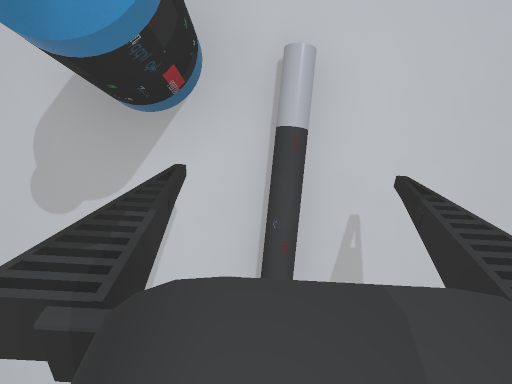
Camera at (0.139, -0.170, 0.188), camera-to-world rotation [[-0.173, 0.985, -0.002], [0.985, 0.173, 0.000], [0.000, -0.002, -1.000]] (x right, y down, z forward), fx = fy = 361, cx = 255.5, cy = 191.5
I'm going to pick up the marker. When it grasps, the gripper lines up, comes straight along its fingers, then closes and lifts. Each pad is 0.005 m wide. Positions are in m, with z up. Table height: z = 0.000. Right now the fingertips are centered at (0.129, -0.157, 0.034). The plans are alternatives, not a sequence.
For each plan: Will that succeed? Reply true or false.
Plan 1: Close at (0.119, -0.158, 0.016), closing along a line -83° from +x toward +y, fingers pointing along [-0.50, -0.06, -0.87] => false
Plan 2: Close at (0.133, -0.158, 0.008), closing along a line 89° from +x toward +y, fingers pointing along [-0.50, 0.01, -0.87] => true
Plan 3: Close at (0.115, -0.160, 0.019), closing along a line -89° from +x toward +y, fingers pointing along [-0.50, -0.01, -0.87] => false
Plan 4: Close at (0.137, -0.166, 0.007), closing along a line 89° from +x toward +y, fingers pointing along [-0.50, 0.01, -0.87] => true
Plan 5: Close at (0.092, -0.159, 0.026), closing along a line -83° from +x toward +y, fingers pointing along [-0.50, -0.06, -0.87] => false
